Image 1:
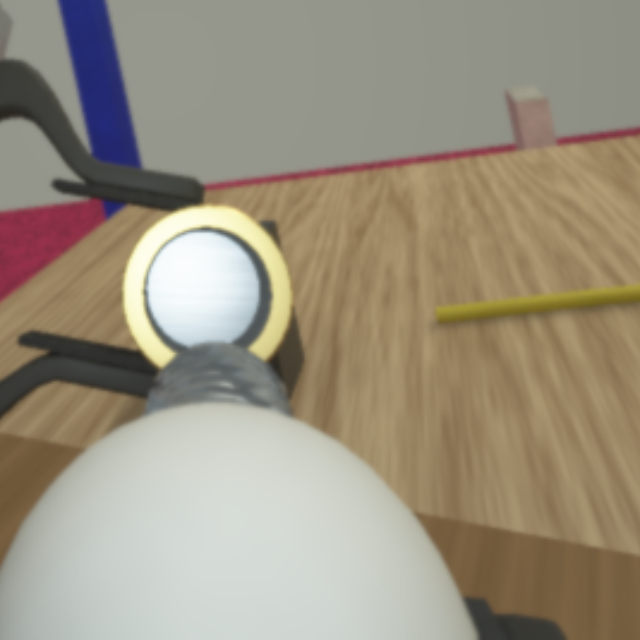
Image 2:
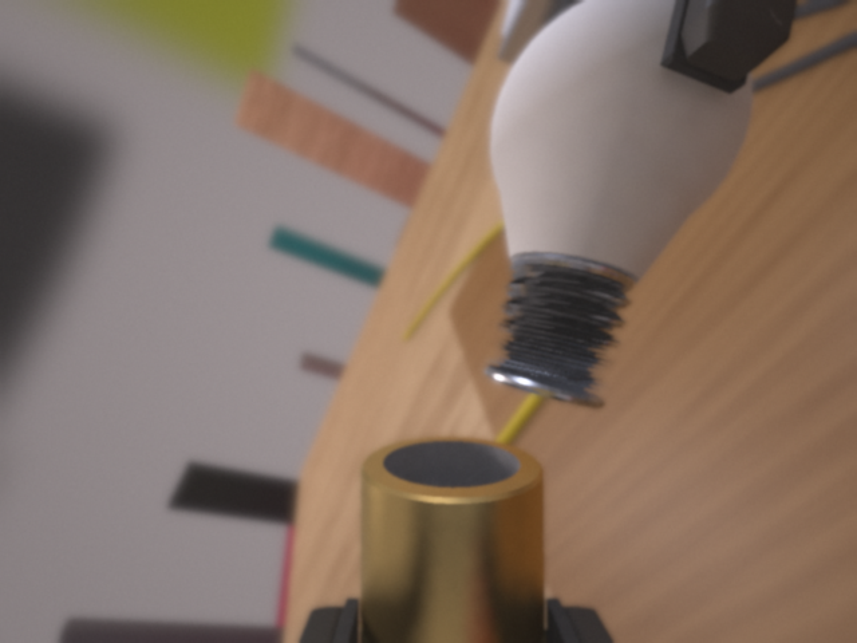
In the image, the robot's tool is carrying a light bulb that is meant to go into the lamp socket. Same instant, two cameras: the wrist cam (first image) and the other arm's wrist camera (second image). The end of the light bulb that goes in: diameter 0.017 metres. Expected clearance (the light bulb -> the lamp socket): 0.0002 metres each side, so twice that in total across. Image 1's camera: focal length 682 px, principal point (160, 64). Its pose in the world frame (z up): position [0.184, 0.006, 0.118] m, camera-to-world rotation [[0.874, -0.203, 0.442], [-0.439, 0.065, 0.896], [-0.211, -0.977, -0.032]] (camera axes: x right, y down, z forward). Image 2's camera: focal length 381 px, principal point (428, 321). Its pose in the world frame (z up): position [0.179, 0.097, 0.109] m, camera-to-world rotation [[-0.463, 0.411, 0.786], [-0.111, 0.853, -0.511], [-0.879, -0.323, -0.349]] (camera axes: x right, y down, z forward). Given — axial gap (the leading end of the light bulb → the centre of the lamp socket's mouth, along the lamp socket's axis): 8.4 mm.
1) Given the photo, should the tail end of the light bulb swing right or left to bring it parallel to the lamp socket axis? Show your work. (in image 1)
Leading end at (217, 411)
30 mm back along its center line: (222, 604)
If it were straight, that would be at (237, 491)
The difference has a component of 17.5 px left
At about 13.68 px/mm, that's 17.5 / 13.68 = 1.3 mm
Its tail end leans asin(1.3 / 30) = 2° that way, so its leading end points right
=> Right
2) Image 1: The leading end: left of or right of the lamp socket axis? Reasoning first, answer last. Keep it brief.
Leading end at (217, 411), lamp socket at (207, 292)
Gap along the axis ≈ 8.4 mm
Pushed straight in, it lands at (214, 398)
Its miss has a component of 5.0 px right
Scale that way ≈ 7.66 px/mm
Offset = 5.0 / 7.66 = 0.7 mm
=> Right
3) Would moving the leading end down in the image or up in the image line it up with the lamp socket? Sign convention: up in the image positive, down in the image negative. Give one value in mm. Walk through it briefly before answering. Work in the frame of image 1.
Leading end at (217, 411), lamp socket at (207, 292)
Gap along the axis ≈ 8.4 mm
Pushed straight in, it lands at (214, 398)
Its miss has a component of 105.3 px down in the image
Scale that way ≈ 8.23 px/mm
Offset = 105.3 / 8.23 = 12.8 mm
=> 12.8
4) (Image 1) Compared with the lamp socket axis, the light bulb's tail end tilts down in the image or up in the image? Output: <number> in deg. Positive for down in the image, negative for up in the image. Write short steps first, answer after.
Leading end at (217, 411)
30 mm back along its center line: (222, 604)
If it were straight, that would be at (237, 491)
The difference has a component of 119.2 px down in the image
At about 15.85 px/mm, that's 119.2 / 15.85 = 7.5 mm
Its tail end leans asin(7.5 / 30) = 14° that way, so its leading end points up in the image
=> 14
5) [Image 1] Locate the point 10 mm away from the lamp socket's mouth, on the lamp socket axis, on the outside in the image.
(210, 295)
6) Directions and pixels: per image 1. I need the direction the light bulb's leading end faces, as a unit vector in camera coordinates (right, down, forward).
[0.07, 0.04, 1.00]
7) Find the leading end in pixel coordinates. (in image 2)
(540, 390)
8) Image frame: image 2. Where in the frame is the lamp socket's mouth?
(450, 460)
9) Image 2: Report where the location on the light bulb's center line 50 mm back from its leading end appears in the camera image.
(627, 44)
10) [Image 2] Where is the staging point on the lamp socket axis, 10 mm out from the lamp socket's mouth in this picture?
(450, 382)
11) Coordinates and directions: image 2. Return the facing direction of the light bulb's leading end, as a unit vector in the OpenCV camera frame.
[-0.25, 0.97, -0.02]
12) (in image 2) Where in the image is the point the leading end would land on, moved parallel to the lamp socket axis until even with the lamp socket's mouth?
(541, 452)
